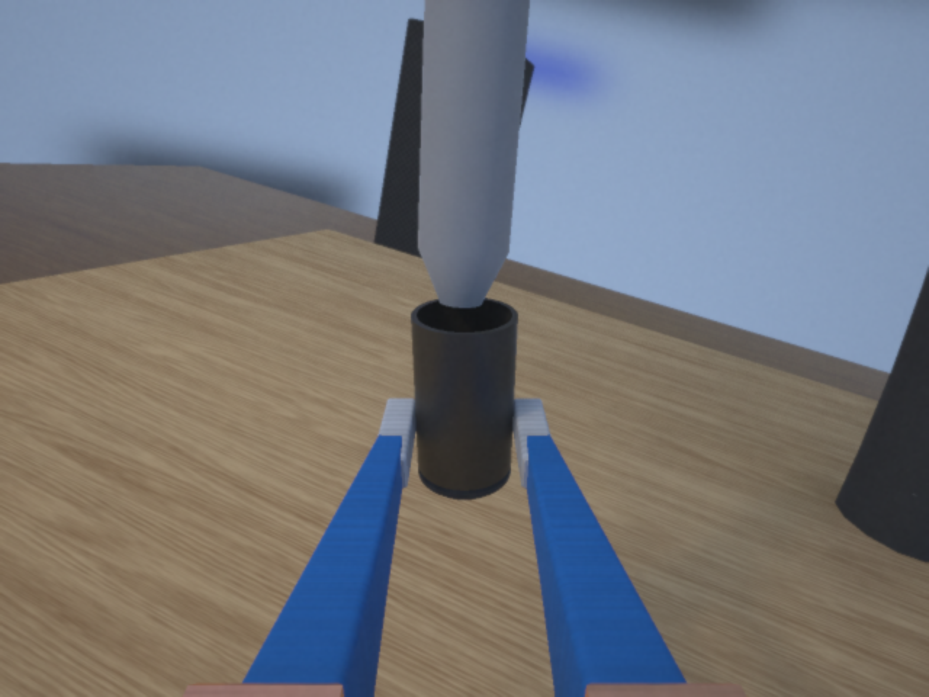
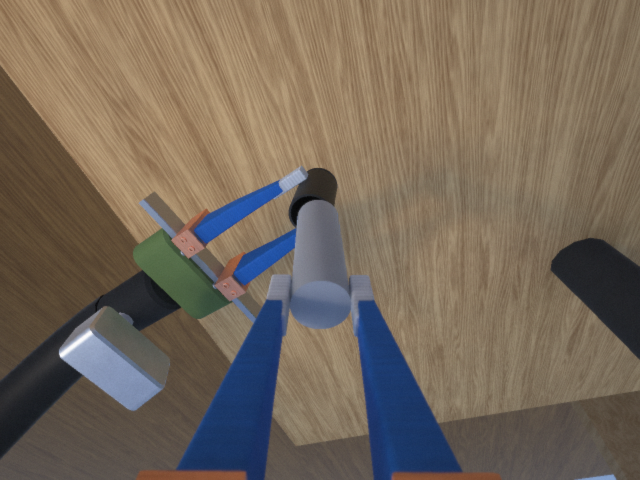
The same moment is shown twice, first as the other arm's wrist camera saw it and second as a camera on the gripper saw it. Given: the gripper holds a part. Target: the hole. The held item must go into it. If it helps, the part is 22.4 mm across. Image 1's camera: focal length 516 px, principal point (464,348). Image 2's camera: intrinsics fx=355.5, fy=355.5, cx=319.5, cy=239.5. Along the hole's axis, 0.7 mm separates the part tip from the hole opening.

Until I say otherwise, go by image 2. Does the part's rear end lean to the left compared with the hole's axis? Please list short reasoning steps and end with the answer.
Tip at (317,208)
50 mm back along its center line: (319,253)
If it were straight, that would be at (305,254)
The difference has a component of 12.4 px to the right
At about 2.21 px/mm, that's 12.4 / 2.21 = 5.6 mm
Its rear end leans asin(5.6 / 50) = 6° that way, so its tip points to the left
Final answer: No
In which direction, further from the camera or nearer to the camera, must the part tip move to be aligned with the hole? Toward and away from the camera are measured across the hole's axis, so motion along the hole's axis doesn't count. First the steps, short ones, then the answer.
Image 2: tip at (317,208), hole at (310,214)
Image 1: tip at (460,302), hole at (464,313)
Let g be the gap along the axis, d the offset away from image 2's camera, and s the offset to the right in image 2
s ≈ 3.3 mm
In image 2 it looks -4.3 mm out along the axis: 0.45 g + 0.89 d - 0.02 s = -4.3
In image 1 it looks 2.9 mm out along the axis: 0.93 g - 0.27 d + 0.24 s = 2.9
Solving: g = 0.8 mm, d = -5.1 mm
Final answer: Further
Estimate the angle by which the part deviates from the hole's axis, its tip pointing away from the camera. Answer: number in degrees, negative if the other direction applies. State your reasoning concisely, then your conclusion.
Tip at (317,208)
50 mm back along its center line: (319,253)
If it were straight, that would be at (305,254)
The difference has a component of 4.1 px nearer to the camera
At about 1.86 px/mm, that's 4.1 / 1.86 = 2.2 mm
Its rear end leans asin(2.2 / 50) = 3° that way, so its tip points further from the camera
Final answer: 3
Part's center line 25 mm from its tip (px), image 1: (466,199)
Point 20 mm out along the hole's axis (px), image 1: (464,231)
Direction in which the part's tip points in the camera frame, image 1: [-0.06, 0.95, 0.32]
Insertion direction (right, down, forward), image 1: [0.00, 0.91, 0.42]
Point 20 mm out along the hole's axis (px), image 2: (305,230)
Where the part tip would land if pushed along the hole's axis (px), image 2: (317,208)
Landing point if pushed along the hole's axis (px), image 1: (460,305)
